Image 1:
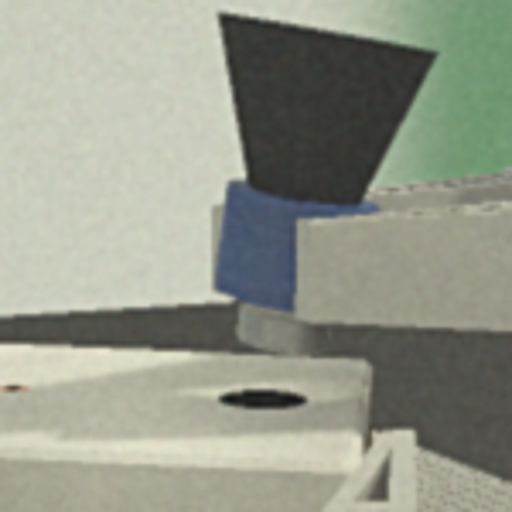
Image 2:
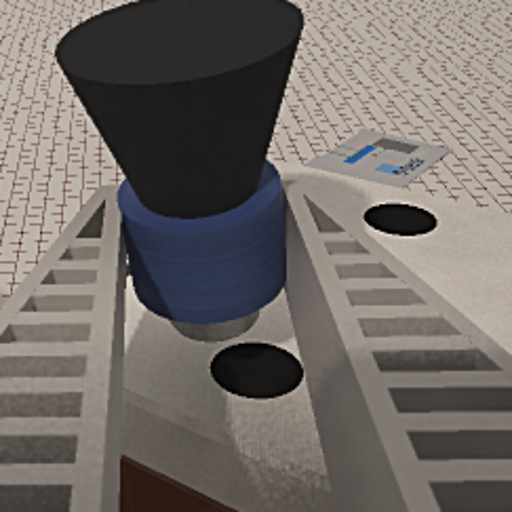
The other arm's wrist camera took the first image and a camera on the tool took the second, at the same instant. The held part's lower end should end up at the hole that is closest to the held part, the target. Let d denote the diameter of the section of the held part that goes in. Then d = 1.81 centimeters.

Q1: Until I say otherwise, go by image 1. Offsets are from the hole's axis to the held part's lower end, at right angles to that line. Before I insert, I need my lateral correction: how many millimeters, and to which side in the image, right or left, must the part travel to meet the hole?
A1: 3.7 mm, left

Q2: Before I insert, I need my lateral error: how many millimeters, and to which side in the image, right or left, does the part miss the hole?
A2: 3.7 mm, right

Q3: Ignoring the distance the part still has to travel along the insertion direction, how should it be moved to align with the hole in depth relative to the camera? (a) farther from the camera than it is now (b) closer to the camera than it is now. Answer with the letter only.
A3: a

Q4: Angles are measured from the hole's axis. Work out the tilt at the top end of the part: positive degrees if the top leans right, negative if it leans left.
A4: +7.3°

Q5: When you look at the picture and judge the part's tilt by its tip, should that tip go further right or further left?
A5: The tip should go further right.

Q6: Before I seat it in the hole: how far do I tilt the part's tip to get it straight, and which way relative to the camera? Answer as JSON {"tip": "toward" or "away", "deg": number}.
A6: {"tip": "toward", "deg": 3.6}

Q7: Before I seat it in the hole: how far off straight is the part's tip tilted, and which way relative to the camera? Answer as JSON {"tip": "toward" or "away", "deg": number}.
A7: {"tip": "away", "deg": 3.6}
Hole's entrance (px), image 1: (263, 399)
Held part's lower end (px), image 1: (282, 342)
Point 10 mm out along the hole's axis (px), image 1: (263, 351)
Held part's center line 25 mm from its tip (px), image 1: (301, 216)
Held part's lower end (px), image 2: (214, 313)
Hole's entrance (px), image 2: (256, 369)
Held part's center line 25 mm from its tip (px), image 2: (200, 205)
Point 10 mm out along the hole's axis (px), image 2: (257, 328)
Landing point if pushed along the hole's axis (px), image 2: (214, 368)
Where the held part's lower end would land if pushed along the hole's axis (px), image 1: (281, 408)
